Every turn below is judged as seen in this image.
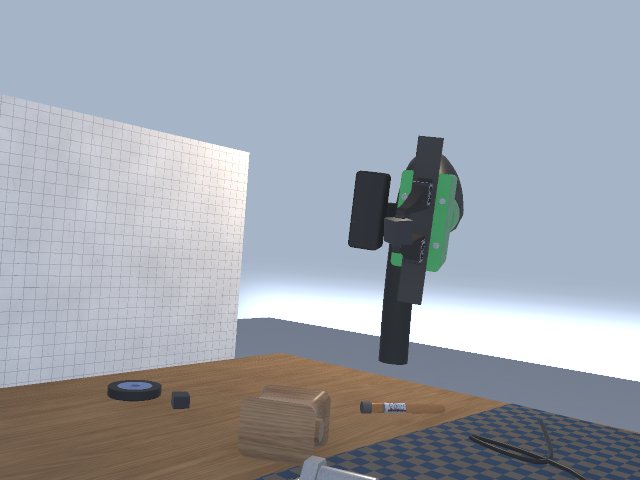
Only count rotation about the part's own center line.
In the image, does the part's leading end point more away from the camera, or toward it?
toward
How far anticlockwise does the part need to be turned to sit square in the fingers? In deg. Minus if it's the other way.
-8
